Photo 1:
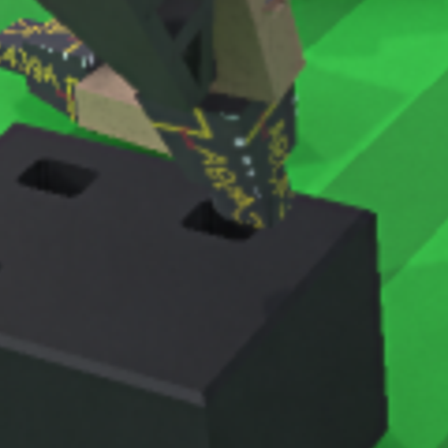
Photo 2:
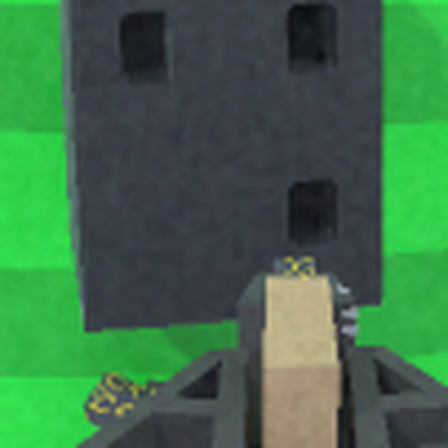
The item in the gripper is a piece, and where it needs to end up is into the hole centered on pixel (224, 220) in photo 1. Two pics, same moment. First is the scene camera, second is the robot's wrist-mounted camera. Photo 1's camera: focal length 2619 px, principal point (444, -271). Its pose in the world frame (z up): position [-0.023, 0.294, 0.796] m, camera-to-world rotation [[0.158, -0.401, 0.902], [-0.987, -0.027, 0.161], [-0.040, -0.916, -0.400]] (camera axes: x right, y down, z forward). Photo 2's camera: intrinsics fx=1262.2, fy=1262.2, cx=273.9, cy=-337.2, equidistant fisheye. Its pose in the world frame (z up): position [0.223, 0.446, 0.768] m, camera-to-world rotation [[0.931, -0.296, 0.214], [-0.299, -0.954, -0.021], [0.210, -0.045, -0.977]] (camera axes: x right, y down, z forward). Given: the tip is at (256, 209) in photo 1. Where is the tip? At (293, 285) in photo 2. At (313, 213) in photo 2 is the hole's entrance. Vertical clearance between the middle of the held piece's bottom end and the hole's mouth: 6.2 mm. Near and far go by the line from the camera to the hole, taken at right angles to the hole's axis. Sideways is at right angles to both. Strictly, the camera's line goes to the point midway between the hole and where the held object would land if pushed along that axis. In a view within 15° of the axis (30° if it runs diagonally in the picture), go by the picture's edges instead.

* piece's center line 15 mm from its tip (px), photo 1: (229, 116)
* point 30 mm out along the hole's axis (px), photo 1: (205, 8)
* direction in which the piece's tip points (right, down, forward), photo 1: [0.18, 0.82, 0.54]
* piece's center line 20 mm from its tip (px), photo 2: (296, 349)
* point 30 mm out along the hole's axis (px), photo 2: (377, 308)
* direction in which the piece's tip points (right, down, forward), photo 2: [0.00, 0.09, 1.00]
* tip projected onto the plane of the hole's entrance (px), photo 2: (282, 266)
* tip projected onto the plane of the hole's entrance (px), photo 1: (260, 252)
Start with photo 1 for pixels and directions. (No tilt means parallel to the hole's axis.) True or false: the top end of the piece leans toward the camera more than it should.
True
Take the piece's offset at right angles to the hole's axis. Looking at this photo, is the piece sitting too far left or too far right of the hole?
It's sitting too far right.
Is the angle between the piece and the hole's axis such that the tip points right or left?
right
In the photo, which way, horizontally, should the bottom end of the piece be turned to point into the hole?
Left
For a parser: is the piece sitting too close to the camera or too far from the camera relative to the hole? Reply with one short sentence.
It is too close to the camera.
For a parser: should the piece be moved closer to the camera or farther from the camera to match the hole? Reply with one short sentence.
It should be moved farther from the camera.
